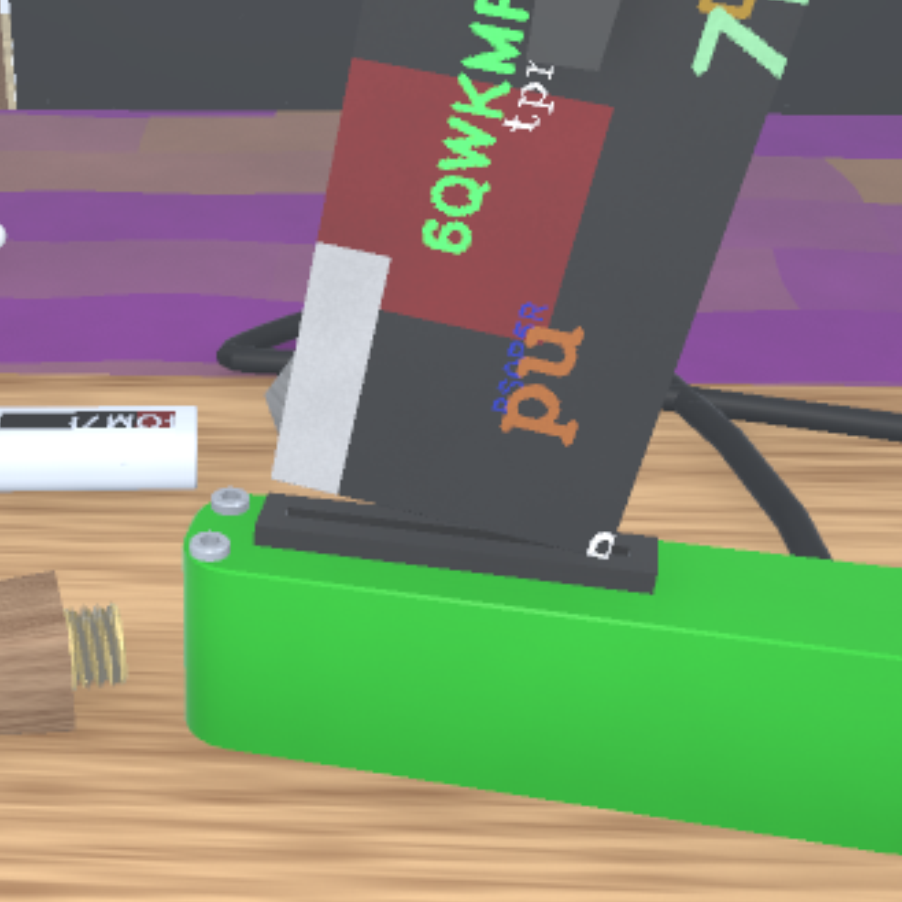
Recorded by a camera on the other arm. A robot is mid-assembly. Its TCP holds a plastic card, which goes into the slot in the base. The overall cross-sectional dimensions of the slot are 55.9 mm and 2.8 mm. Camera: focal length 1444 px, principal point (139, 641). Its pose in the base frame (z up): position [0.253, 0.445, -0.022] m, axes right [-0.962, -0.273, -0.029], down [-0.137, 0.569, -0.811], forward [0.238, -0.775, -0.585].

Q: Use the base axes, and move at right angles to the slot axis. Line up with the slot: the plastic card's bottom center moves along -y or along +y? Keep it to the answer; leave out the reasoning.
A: -y

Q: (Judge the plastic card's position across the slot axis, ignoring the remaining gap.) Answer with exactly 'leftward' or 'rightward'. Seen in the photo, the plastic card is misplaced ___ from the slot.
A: leftward

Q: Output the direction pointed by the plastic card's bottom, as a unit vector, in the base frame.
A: [0.14, 0.05, -0.99]

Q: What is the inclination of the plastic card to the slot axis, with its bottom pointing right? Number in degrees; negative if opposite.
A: -8

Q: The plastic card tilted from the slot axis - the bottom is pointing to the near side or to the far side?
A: near side

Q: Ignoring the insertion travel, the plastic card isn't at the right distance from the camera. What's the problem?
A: It's too close to the camera.

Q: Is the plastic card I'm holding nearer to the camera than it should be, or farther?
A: It's nearer than it should be.

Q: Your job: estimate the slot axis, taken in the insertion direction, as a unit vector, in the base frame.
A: [0.00, 0.00, -1.00]

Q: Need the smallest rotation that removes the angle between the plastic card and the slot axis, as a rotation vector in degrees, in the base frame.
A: [-3, 8, 0]

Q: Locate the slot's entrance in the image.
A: (453, 531)

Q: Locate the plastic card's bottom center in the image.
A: (435, 517)

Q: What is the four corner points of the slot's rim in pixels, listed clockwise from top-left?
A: (287, 507), (629, 547), (629, 556), (284, 515)

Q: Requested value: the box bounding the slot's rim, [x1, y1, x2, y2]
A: [284, 507, 629, 556]

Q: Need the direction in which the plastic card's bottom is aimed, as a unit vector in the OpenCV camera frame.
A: [-0.12, 0.81, 0.58]

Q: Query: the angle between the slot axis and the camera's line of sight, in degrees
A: 59

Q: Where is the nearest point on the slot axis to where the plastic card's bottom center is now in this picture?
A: (457, 496)

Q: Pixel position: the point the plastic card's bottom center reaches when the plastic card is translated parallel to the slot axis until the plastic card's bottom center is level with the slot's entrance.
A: (432, 552)
